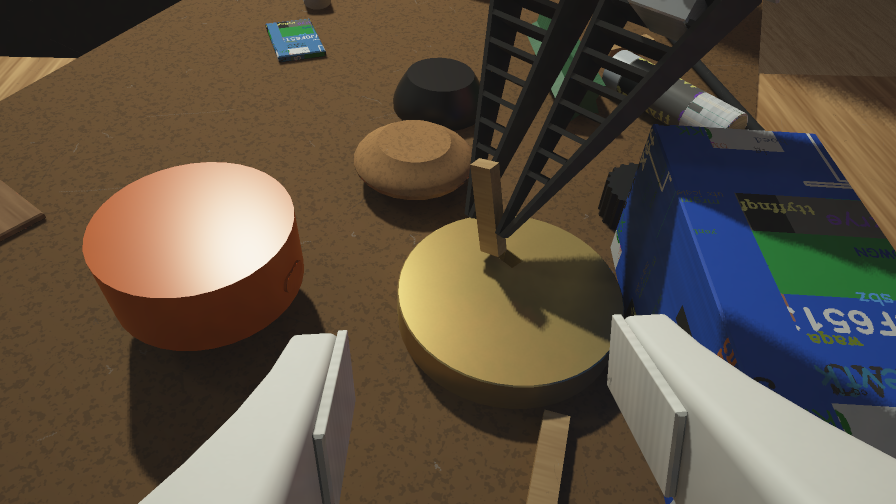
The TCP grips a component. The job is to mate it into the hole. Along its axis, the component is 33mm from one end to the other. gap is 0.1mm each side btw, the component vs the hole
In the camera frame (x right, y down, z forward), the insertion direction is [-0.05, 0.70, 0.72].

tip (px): [493, 250]
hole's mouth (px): [509, 257]
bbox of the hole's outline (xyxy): [495, 248, 522, 267]
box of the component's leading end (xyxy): [480, 243, 506, 257]
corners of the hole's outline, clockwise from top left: [495, 255], [505, 248], [522, 260], [512, 267]
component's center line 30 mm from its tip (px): [485, 171]
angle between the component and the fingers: 37°
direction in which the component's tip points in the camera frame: [0.13, 0.81, 0.57]
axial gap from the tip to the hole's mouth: 3 mm
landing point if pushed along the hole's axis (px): [492, 257]
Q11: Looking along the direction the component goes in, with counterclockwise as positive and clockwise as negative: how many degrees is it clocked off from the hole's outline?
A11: 9°
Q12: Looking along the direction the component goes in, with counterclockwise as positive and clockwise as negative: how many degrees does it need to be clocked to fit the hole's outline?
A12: -9°
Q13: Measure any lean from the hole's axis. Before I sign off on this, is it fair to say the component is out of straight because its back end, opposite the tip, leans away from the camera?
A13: Yes
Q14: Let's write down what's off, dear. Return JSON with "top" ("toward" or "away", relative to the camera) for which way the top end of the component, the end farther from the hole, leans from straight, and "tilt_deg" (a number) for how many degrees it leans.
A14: {"top": "away", "tilt_deg": 9}
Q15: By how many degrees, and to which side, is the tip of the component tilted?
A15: 12° to the right
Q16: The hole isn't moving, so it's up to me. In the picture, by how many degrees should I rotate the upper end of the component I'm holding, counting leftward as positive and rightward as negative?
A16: -12°
